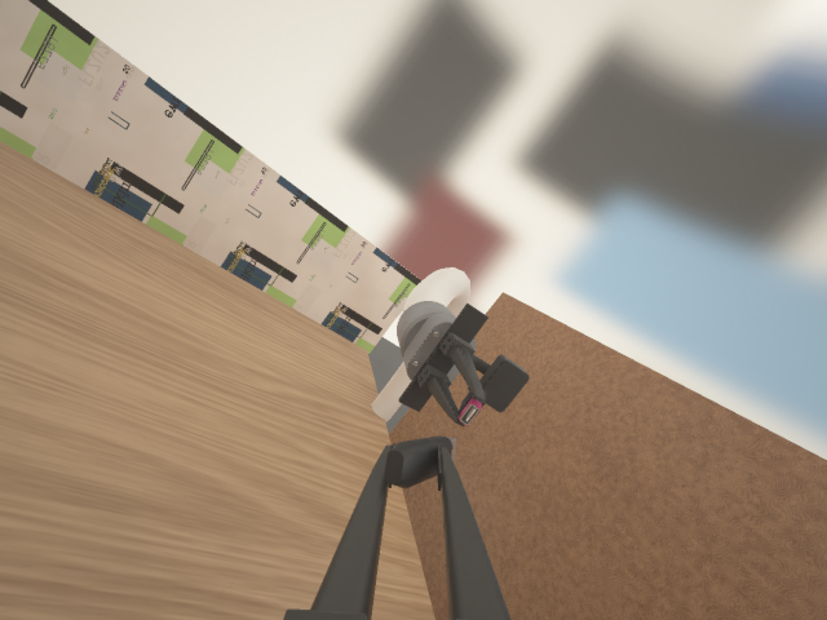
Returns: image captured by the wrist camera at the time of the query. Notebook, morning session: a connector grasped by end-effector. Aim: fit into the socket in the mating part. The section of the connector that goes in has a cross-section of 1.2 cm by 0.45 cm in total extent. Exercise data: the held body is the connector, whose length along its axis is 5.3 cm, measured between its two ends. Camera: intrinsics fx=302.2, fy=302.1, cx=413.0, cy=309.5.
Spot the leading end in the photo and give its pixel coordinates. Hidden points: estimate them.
(451,450)
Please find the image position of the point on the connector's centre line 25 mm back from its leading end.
(429,456)
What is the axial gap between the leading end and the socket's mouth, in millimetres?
52
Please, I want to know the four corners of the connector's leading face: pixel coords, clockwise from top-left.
(448,436), (457,438), (454,465), (446,462)
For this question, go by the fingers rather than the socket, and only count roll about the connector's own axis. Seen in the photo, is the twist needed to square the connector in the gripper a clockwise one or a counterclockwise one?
It's a counterclockwise twist.
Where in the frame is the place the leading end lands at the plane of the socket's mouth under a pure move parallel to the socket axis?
(463,414)
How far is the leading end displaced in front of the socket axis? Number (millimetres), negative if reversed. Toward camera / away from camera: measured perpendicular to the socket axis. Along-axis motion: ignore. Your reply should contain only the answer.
-1
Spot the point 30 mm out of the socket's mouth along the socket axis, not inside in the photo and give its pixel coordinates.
(464,433)
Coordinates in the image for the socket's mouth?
(469,414)
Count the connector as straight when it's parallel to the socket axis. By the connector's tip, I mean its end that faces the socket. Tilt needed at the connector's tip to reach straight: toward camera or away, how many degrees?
Toward, 13°
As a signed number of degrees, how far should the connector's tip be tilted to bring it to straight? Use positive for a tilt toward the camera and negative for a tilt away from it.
+13°
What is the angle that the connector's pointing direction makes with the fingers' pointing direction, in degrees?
43
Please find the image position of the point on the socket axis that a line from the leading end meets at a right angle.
(459,451)
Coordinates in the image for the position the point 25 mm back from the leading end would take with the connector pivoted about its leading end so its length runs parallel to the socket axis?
(442,478)
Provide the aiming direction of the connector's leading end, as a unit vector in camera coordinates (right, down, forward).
[0.48, 0.28, 0.83]
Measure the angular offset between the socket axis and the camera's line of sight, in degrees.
20
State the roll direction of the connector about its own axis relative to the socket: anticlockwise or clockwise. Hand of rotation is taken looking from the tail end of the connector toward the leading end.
anticlockwise
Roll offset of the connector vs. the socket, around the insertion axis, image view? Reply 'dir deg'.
ccw 33
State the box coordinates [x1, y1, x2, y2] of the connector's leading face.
[446, 436, 457, 465]
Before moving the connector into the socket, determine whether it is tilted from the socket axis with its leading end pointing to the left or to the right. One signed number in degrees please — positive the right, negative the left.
+18
